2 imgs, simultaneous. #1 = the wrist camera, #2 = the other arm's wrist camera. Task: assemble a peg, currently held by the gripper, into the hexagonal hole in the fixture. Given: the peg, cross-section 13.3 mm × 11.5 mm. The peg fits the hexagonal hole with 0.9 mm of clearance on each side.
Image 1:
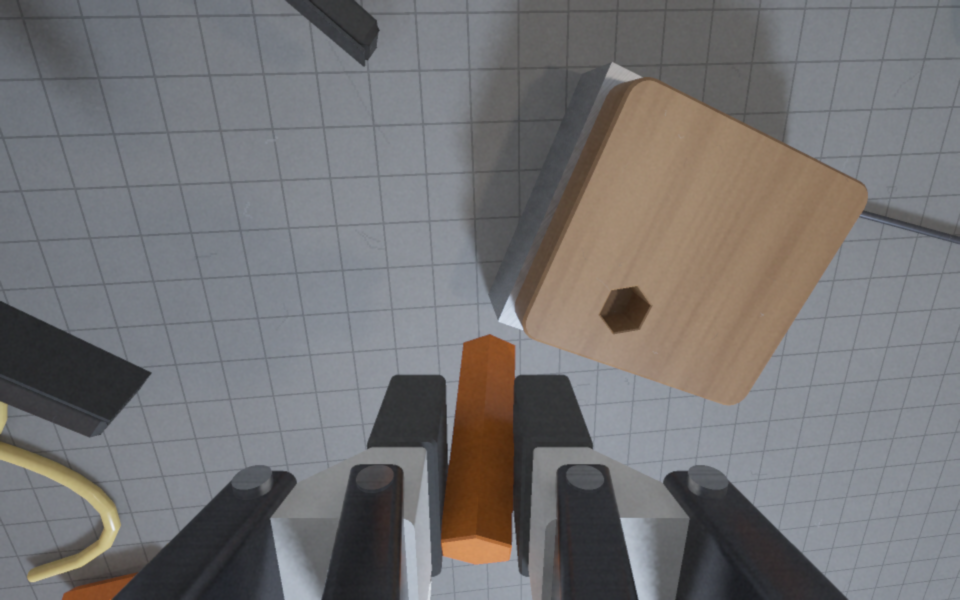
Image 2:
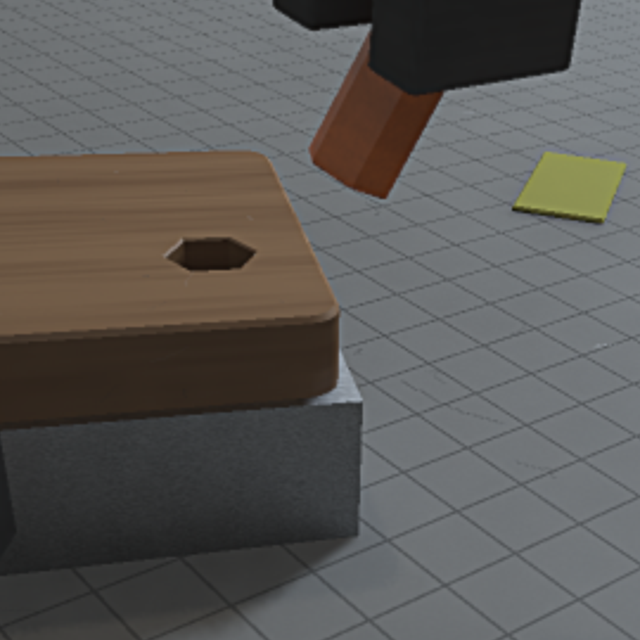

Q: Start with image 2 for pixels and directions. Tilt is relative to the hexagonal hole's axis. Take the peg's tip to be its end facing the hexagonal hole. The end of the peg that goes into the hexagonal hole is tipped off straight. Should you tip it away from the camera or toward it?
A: away

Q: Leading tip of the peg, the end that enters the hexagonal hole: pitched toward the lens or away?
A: Toward the lens

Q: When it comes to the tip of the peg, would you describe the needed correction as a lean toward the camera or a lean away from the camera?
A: Away

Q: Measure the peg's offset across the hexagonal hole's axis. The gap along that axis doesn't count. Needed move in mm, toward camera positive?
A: -38 mm

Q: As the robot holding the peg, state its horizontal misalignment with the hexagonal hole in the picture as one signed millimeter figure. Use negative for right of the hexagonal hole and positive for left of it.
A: -21 mm

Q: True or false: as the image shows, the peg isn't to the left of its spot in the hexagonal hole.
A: True

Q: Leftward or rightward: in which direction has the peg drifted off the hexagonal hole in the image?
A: Rightward

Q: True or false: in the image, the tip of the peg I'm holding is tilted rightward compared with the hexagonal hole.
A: False

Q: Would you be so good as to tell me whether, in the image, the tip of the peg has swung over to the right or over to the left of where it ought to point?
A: It has swung 27° over to the left.
